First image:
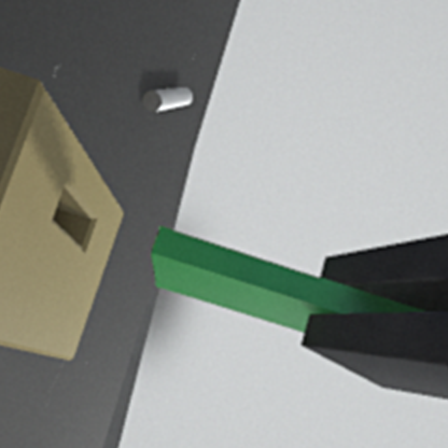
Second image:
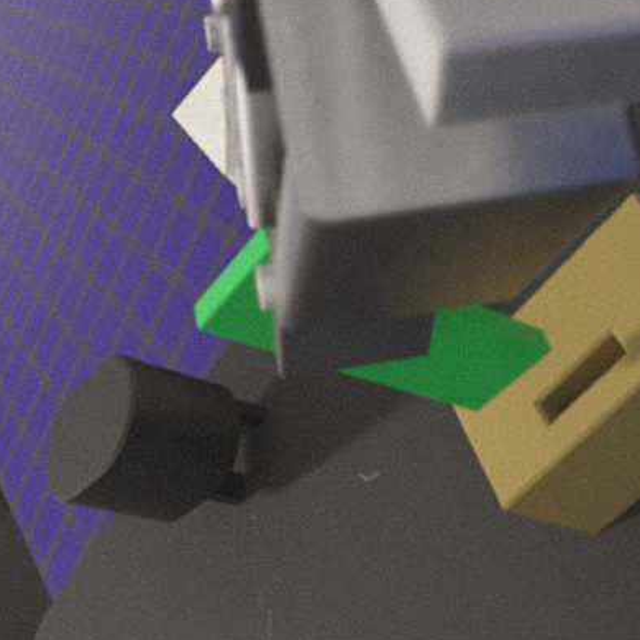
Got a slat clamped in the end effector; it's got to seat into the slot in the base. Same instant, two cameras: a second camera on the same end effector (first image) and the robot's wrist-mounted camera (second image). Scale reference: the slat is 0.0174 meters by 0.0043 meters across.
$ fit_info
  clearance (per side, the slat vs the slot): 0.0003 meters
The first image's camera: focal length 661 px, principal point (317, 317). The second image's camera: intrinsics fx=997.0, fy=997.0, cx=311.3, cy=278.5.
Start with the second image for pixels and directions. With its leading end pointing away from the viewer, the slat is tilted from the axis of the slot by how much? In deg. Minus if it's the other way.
-1

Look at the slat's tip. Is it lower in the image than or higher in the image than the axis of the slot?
Lower
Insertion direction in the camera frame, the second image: [0.77, 0.31, 0.56]
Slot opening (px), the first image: (77, 219)

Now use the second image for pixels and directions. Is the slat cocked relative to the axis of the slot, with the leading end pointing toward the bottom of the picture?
No

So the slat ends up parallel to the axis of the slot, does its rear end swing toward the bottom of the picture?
No
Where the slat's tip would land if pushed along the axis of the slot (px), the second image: (557, 390)
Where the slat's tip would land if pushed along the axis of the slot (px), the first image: (81, 234)
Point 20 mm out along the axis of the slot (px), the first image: (209, 260)
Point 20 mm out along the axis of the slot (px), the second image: (498, 345)
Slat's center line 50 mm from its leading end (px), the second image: (254, 286)
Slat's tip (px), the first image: (157, 258)

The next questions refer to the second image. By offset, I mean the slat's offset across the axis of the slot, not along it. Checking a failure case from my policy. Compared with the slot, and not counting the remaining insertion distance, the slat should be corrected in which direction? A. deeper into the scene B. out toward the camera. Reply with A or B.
B

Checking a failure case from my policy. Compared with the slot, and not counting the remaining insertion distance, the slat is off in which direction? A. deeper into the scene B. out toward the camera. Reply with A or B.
A
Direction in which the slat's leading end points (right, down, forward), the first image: [-0.95, -0.30, -0.11]
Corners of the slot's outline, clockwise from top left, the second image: (536, 402), (610, 331), (625, 351), (548, 423)
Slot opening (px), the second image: (579, 377)

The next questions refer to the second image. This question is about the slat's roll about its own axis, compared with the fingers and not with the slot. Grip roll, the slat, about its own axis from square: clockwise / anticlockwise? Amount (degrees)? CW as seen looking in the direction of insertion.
0 degrees
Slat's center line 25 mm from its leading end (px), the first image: (311, 307)
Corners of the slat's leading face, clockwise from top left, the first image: (160, 225), (164, 263), (155, 286), (150, 252)

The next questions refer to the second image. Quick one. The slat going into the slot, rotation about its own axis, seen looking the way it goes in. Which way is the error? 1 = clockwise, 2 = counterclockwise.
1
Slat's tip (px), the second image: (510, 372)
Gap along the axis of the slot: 12 mm
